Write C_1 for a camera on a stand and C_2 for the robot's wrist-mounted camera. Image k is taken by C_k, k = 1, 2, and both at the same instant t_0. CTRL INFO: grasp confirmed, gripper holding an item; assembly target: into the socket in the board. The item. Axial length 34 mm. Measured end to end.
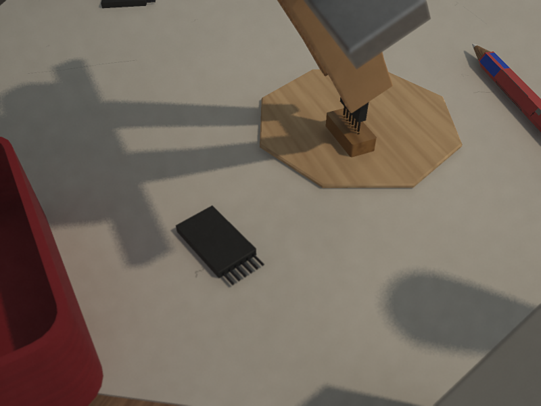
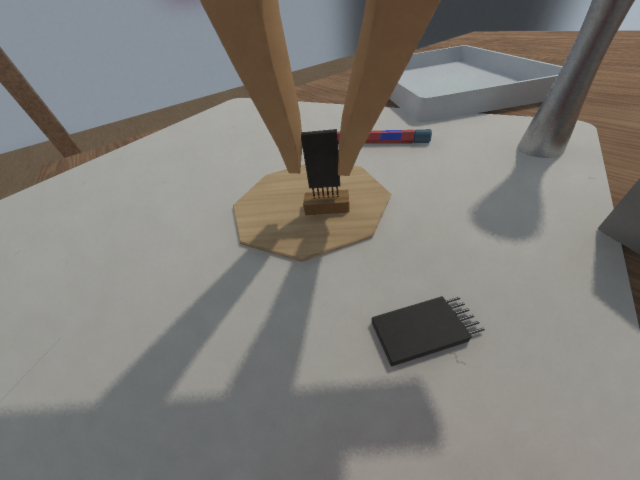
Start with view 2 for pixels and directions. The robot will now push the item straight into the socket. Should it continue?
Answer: Yes. It's lined up and straight, so push it straight in.
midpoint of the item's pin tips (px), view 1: [351, 122]
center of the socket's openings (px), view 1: [350, 124]
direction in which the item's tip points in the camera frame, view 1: [0.01, 0.70, 0.72]
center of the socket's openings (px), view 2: [326, 197]
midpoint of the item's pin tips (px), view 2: [325, 195]
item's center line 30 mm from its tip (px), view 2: [319, 140]
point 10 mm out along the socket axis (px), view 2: [324, 181]
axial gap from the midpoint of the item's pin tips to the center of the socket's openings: 1.1 mm
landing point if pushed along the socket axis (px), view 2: [326, 197]
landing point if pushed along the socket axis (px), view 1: [350, 124]
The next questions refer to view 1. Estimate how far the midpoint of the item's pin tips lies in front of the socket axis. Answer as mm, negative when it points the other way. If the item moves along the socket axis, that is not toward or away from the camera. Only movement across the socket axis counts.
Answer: 0.0
